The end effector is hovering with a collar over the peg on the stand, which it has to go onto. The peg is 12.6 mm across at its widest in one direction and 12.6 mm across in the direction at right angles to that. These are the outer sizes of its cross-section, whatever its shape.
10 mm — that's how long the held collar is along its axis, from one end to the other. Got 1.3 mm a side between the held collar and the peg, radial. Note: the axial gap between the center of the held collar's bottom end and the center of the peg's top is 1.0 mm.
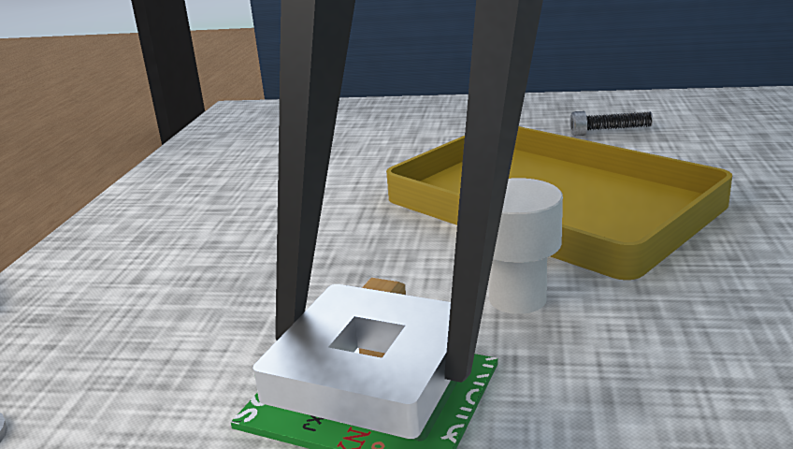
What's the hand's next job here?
Shift the collar 4.6 mm right and 44.2 mm to the far side. Then guide it straight on.

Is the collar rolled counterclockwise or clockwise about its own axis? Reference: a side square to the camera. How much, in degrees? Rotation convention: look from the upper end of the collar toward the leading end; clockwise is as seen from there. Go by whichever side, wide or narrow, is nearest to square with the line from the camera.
29 deg clockwise

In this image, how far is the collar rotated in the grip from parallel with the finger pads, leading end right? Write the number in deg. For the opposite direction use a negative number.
0
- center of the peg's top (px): (379, 286)
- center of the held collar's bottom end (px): (370, 368)
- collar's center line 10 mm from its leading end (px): (367, 336)
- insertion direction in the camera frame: [0.07, 0.91, 0.42]
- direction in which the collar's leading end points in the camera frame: [0.07, 0.91, 0.42]
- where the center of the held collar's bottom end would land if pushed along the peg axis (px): (371, 372)
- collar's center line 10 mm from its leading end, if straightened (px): (367, 336)
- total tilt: 0 deg
